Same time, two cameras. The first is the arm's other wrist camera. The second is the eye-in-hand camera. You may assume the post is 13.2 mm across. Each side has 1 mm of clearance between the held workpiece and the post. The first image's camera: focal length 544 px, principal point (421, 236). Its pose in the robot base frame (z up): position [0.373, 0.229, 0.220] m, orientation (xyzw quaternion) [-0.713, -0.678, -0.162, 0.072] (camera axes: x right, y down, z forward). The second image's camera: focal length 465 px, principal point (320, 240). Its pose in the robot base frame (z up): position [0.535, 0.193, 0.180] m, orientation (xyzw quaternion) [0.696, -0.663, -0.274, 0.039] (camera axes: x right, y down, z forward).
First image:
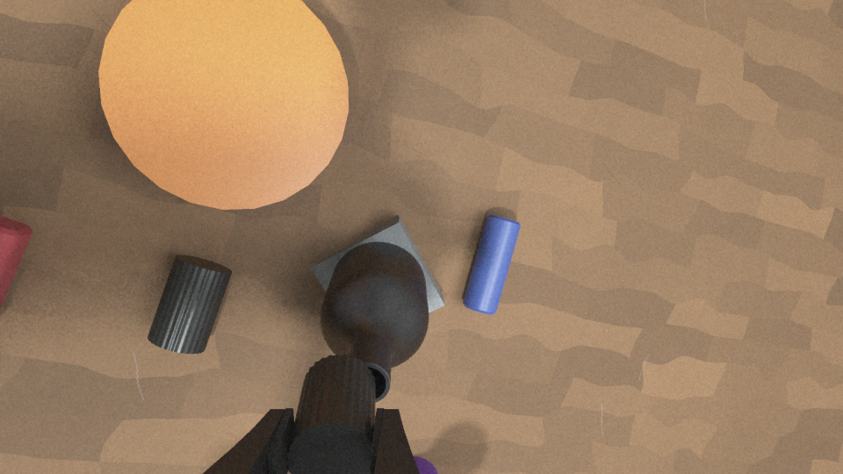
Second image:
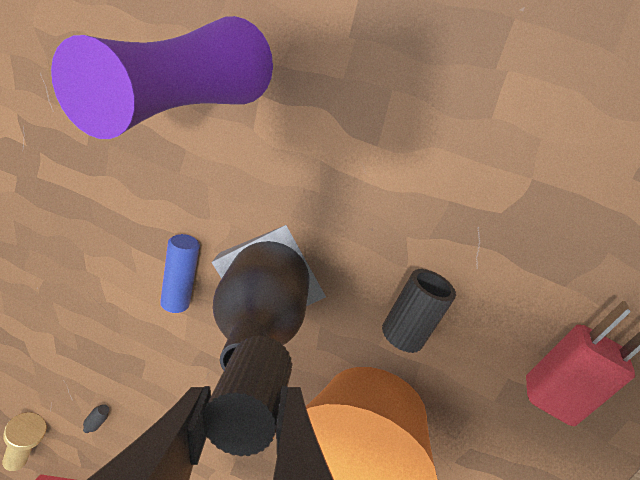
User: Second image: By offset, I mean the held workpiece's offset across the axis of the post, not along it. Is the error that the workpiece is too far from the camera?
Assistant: No
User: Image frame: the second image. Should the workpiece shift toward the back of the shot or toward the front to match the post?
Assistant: Toward the back
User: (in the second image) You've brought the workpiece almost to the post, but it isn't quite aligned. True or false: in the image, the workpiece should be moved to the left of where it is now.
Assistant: True
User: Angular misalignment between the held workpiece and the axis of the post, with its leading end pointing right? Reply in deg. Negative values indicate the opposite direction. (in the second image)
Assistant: 3
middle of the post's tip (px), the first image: (366, 384)
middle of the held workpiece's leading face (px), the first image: (339, 386)
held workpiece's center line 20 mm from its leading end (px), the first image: (334, 430)
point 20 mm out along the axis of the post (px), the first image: (361, 428)
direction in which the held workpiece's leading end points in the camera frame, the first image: [-0.08, -0.29, 0.95]
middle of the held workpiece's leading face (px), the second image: (262, 363)
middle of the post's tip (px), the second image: (239, 361)
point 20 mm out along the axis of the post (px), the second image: (225, 398)
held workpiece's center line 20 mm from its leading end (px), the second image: (247, 400)
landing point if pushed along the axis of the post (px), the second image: (262, 361)
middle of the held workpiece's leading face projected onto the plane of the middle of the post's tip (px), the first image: (339, 384)
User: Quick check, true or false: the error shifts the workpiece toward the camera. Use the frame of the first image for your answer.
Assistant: False
